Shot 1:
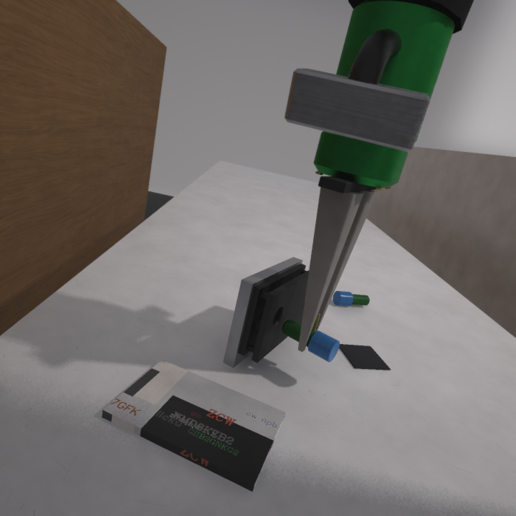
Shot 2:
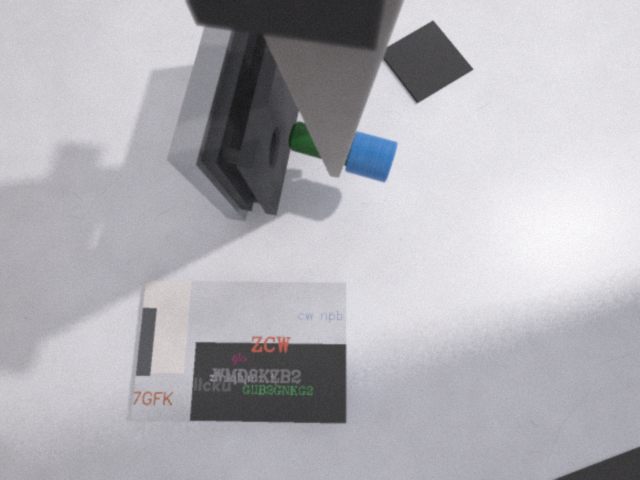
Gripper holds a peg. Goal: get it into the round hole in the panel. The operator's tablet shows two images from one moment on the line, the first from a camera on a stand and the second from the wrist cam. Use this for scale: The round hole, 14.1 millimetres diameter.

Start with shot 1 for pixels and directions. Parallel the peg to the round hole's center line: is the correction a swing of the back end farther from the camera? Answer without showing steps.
Yes

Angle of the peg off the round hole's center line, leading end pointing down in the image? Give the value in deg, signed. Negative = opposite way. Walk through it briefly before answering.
Leading end at (285, 325)
30 mm back along its center line: (318, 343)
If it were straight, that would be at (320, 341)
The difference has a component of 2.2 px down in the image
At about 1.34 px/mm, that's 2.2 / 1.34 = 1.6 mm
Its back end leans asin(1.6 / 30) = 3° that way, so its leading end points up in the image
So: -3

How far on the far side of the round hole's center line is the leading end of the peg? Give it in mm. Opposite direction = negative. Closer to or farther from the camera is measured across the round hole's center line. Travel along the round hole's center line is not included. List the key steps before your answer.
Shot 1: leading end at (285, 325), round hole at (278, 316)
Shot 2: leading end at (291, 135), round hole at (274, 148)
Let g be the gap along the axis, d the offset away from shot 1's camera, and s the offset downward in shot 1
s ≈ 3.9 mm
In shot 1 it looks 8.0 mm out along the axis: 0.95 g + 0.3 d = 8.0
In shot 2 it looks -6.6 mm across the axis (down is positive): -0.62 d + 0.78 s = -6.6
Solving: g = 3.5 mm, d = 15.6 mm
So: 15.6

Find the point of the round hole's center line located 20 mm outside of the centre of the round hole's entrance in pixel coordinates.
(301, 327)

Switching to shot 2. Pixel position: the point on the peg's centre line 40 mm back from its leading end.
(383, 160)

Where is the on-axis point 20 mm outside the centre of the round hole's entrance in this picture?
(325, 156)

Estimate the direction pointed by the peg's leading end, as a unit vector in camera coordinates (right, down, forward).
[-0.95, -0.29, 0.08]

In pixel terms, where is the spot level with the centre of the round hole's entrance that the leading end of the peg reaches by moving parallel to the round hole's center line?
(283, 133)

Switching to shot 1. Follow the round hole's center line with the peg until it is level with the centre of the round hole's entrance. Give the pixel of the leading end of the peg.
(281, 323)
